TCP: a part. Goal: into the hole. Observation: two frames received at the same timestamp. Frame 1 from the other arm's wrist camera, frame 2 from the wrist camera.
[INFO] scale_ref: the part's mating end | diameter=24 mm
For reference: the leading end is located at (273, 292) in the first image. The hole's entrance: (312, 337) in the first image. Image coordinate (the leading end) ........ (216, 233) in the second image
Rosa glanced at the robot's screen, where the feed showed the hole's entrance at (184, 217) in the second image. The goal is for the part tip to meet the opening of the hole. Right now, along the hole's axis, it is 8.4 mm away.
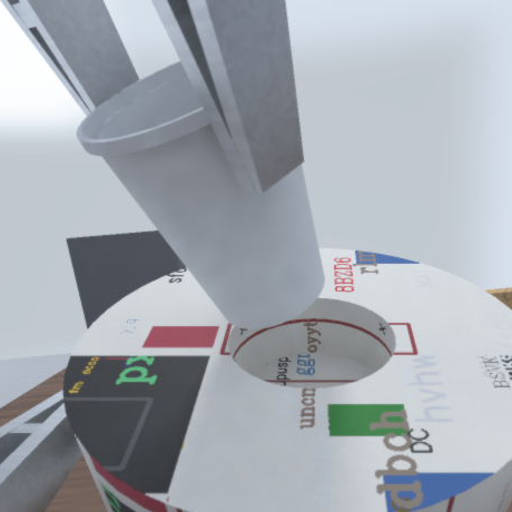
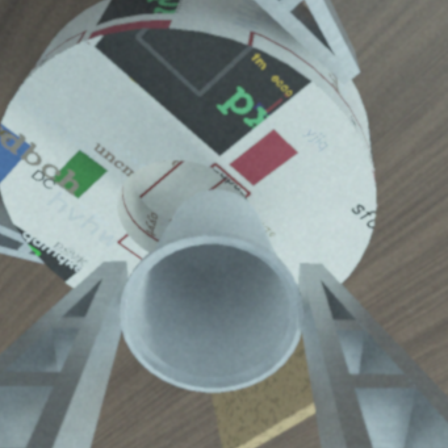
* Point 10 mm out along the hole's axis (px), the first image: (311, 296)
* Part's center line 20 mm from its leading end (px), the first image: (236, 210)
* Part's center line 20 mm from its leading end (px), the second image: (214, 268)
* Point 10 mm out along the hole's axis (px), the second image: (179, 241)
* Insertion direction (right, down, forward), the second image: [0.09, -0.73, 0.67]
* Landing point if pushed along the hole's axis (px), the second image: (220, 212)
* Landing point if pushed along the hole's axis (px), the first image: (275, 324)
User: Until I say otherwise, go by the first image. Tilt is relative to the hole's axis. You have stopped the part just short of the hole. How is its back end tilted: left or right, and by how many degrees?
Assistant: Left, 17°
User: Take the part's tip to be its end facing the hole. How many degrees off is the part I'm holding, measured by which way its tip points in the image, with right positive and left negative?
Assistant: 17°
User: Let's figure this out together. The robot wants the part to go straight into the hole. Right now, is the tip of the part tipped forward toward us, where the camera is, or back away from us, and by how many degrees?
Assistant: Back away from us, 8 degrees.
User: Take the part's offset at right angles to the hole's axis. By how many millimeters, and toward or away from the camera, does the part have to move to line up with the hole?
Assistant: 5.9 mm toward the camera.
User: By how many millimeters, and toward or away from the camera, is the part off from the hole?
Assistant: 5.9 mm away from the camera.
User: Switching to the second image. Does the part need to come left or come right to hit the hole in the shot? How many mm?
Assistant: Left, 9.3 mm
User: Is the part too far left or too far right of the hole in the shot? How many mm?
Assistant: Right, 9.3 mm
